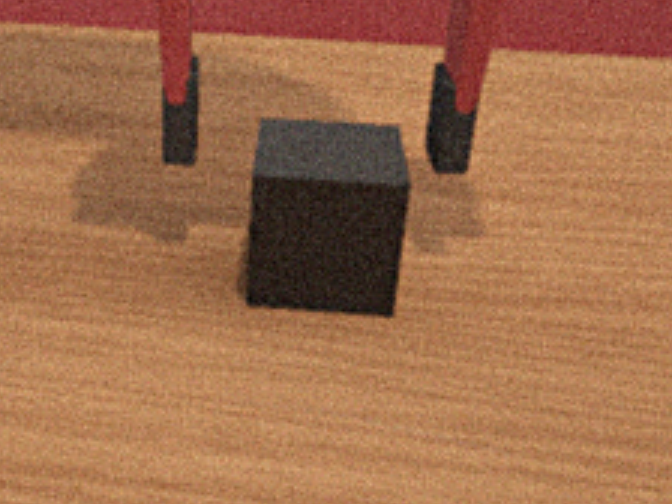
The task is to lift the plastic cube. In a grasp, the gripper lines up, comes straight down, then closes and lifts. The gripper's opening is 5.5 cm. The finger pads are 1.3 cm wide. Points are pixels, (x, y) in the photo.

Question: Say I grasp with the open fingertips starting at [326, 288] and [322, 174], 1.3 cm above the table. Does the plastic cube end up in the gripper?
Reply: Yes.
